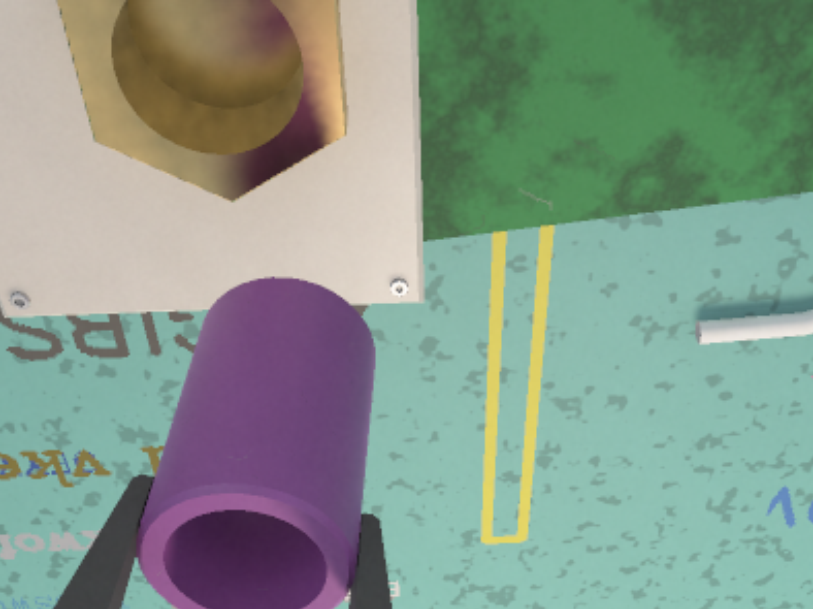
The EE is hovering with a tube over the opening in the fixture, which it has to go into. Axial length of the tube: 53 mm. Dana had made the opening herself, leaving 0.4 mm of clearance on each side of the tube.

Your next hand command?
Swing the tube's tail end 4° right, pivoting on its tip. Move the tube 20.1 mm left and 35.7 mm closer to the camera. Then slide it straight in.
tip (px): [288, 352]
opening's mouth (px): [209, 67]
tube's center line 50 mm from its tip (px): [248, 554]
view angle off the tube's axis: 37°
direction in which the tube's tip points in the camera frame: [-0.01, -0.69, 0.72]
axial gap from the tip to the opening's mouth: 29.7 mm
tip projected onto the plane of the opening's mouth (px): [295, 260]
